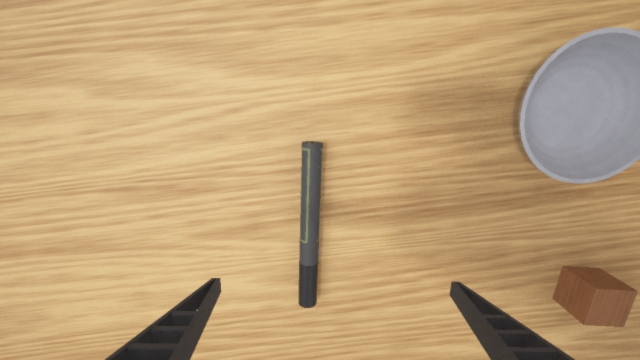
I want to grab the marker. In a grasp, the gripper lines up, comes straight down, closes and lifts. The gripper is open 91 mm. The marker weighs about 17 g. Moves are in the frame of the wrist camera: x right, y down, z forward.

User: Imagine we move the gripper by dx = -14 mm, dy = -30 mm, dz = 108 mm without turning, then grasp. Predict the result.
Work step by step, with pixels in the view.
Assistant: Open fingertips: (249, 194) and (370, 197)
Their height above the table: 20 mm
Way in: clear.
Between the pads: nothing. They close 4 mm short of it.
Answer: The fingers miss it, and close on air.

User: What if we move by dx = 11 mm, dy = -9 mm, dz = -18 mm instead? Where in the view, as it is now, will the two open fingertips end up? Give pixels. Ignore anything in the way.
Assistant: (236, 277) and (505, 281)
